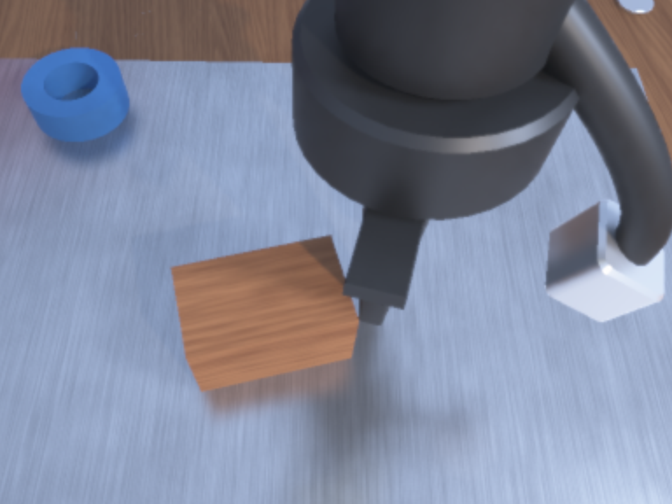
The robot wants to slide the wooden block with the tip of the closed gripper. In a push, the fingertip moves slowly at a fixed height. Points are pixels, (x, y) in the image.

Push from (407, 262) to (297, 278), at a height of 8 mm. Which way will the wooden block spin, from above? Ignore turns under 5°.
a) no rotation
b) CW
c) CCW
c
